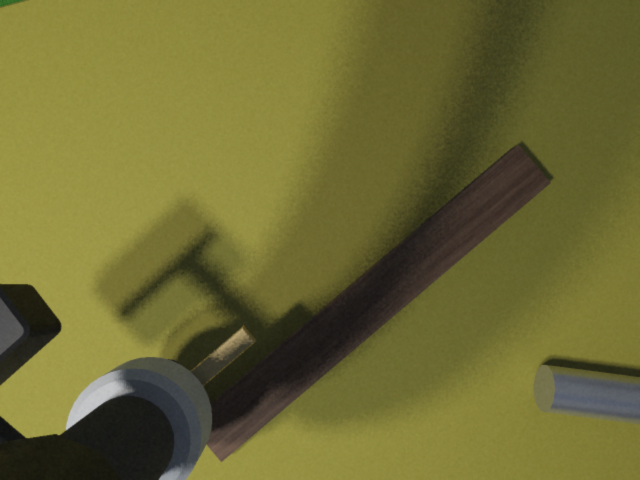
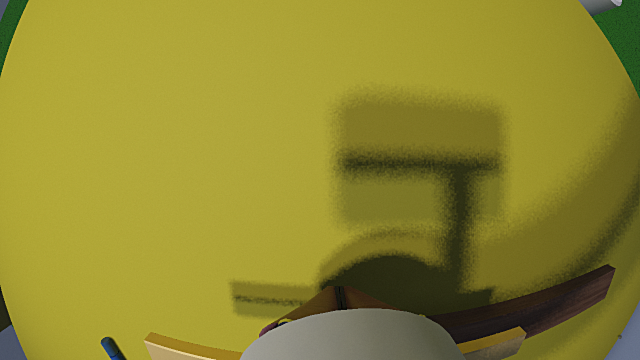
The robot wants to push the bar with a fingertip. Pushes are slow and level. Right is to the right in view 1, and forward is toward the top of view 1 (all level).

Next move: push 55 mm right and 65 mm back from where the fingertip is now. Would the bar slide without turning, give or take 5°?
No
